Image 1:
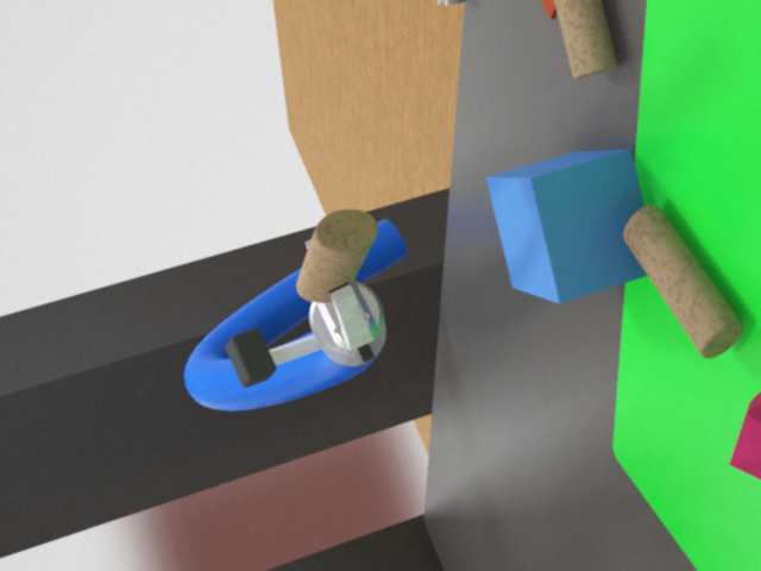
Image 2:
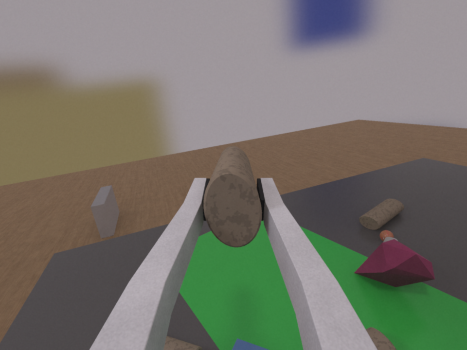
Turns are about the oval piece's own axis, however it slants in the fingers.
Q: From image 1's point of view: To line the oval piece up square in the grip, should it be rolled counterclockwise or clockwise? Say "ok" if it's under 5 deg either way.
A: counterclockwise
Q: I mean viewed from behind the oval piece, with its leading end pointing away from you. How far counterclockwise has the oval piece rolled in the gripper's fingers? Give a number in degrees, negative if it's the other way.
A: 10
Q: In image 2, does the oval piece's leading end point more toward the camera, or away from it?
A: away
